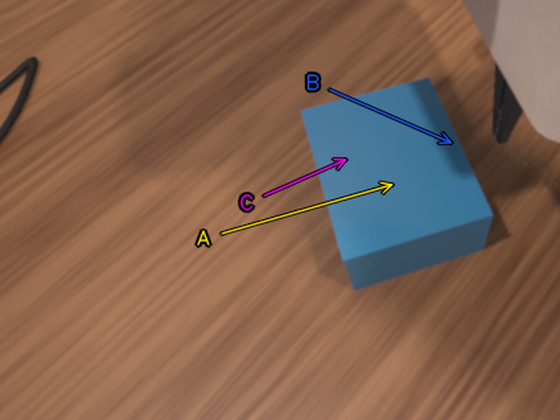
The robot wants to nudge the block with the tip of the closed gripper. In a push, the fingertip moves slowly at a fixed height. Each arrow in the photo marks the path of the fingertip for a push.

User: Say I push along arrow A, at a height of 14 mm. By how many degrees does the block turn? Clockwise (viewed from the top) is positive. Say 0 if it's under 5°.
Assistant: 0
